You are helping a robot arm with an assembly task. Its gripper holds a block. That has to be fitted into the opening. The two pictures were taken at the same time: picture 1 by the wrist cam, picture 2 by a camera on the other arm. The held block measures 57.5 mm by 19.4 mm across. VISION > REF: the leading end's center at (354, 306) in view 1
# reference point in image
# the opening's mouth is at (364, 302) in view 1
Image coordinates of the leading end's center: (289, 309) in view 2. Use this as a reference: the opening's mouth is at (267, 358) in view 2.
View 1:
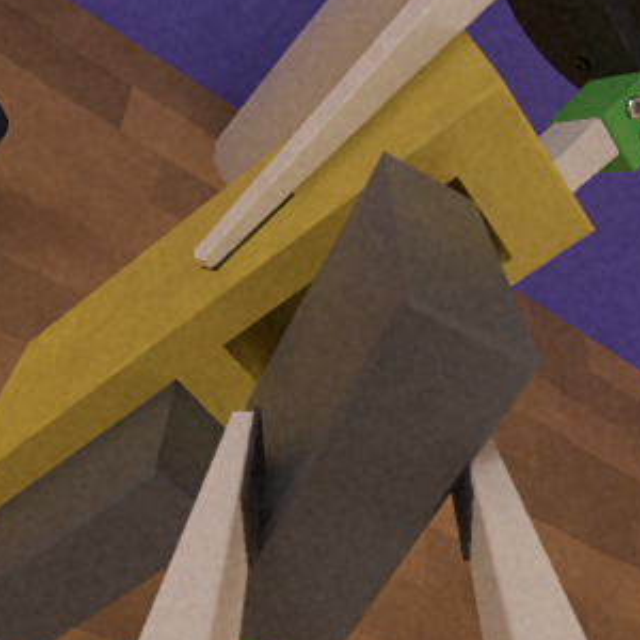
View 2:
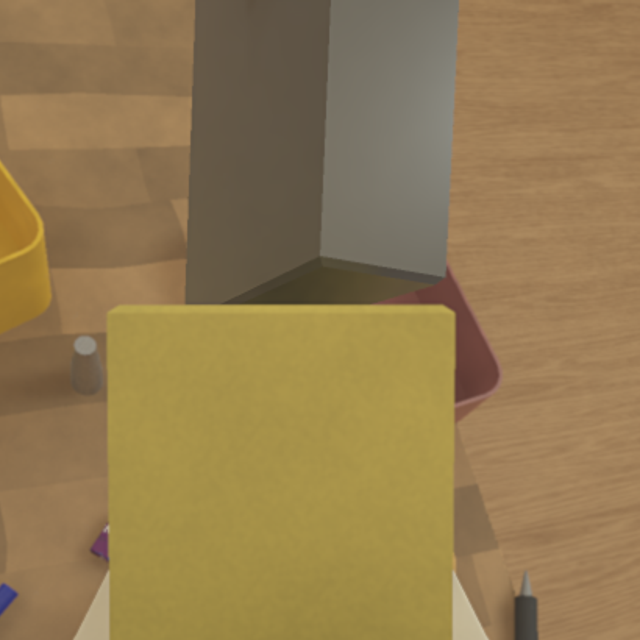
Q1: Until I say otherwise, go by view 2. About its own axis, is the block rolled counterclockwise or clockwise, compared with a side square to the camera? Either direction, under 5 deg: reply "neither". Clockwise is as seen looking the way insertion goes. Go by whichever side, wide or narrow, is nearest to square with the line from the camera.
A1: counterclockwise
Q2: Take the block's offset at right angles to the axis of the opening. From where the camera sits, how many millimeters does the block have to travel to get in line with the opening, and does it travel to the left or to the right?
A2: 3.8 mm, to the left
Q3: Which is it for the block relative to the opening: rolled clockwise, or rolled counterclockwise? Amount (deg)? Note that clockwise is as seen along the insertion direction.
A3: counterclockwise, 25 deg
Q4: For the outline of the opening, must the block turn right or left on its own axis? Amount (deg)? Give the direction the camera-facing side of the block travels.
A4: left, 25 deg
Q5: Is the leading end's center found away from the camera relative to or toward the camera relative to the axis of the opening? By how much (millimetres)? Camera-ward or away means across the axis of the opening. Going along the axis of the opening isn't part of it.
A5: away, 0.1 mm
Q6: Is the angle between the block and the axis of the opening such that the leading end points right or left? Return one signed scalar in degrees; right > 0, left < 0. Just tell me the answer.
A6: -2
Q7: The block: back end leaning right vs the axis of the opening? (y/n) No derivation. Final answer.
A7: yes
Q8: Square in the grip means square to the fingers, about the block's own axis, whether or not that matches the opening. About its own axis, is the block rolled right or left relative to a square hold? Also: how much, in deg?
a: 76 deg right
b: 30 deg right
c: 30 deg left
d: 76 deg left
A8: c
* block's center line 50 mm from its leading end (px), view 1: (358, 432)
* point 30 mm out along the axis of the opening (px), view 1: (372, 371)
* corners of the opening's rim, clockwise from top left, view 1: (222, 345), (457, 175), (513, 258), (284, 413)
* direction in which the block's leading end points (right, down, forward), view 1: [-0.02, -0.53, 0.85]
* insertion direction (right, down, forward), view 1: [-0.04, -0.56, 0.83]
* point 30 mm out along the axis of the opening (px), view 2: (267, 177)
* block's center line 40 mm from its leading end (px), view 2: (299, 66)
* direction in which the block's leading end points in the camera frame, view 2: [-0.04, 1.00, 0.04]
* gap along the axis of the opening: 8.2 mm
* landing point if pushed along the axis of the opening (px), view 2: (289, 358)
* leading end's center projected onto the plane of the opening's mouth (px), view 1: (353, 289)
